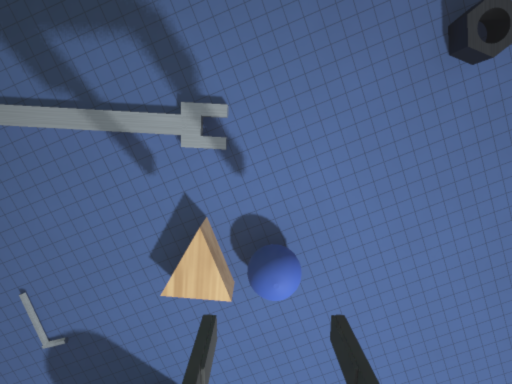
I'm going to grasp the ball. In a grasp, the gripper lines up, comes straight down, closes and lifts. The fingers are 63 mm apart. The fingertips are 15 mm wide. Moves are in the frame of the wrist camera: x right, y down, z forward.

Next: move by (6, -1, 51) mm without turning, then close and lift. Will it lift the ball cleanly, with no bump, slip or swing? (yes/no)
no

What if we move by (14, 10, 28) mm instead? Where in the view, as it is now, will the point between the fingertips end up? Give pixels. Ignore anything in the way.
(292, 319)
